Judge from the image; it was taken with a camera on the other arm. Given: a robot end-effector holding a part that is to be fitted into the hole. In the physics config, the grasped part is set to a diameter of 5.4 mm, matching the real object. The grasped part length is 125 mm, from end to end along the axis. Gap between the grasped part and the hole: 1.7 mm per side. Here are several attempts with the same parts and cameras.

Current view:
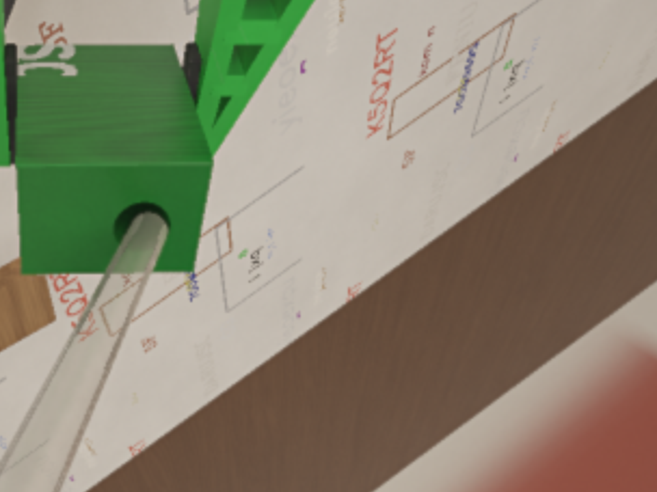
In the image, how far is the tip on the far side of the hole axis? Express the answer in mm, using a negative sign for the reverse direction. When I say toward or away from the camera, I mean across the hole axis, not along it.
-1.4
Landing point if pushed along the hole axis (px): [146, 218]

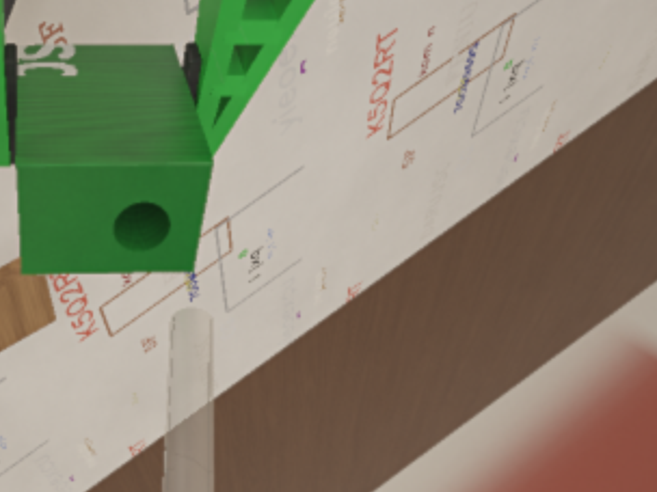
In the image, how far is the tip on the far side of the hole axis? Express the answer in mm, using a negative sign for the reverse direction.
-0.3
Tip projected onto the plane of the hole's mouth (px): [167, 219]

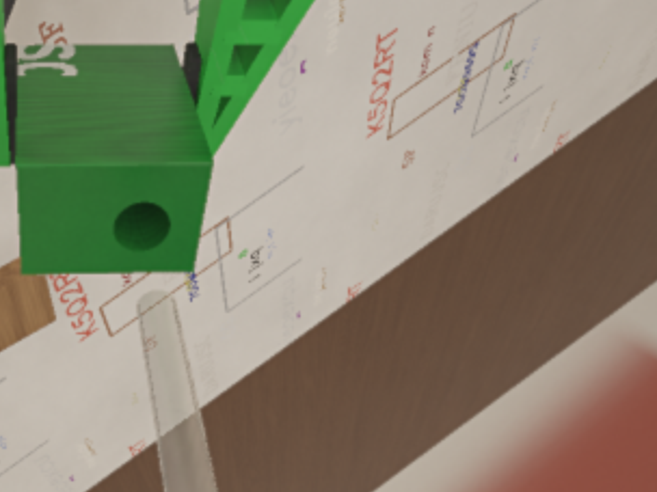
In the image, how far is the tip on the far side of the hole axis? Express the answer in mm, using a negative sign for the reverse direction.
0.0
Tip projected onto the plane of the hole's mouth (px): [141, 227]

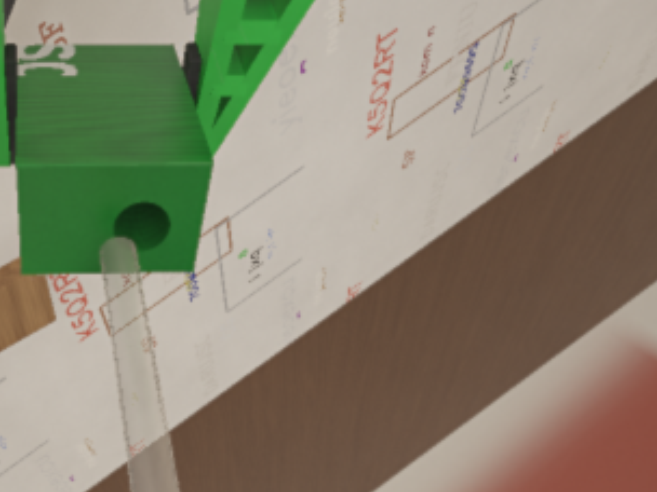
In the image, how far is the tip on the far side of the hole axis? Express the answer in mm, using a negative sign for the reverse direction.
0.4
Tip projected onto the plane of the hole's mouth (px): [115, 234]

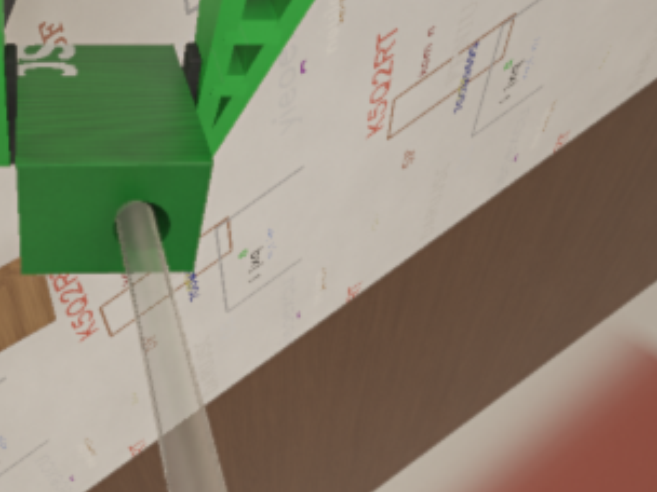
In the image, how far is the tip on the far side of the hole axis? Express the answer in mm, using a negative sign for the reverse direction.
-4.0
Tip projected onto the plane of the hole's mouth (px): [132, 206]
